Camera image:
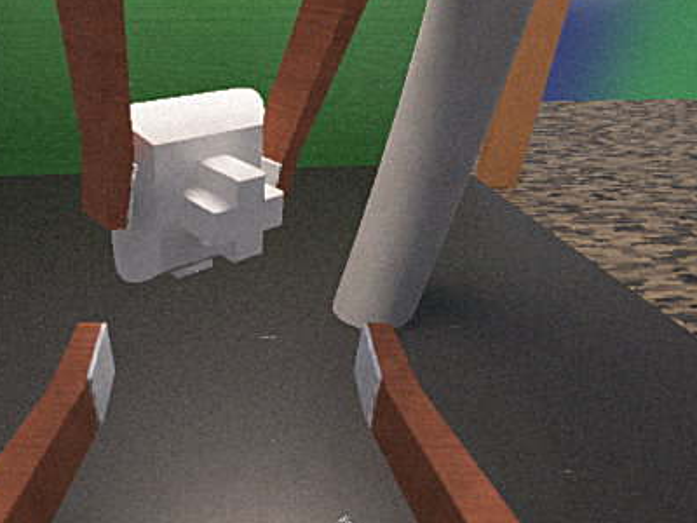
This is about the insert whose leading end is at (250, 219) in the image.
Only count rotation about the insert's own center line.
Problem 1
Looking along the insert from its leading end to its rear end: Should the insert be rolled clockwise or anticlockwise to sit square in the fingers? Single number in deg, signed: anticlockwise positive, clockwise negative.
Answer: -12
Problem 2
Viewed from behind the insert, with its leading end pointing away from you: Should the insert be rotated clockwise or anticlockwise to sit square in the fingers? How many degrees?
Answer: Anticlockwise, 12°
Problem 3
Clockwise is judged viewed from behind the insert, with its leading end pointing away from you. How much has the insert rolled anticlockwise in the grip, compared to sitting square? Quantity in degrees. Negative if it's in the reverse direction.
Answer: -12
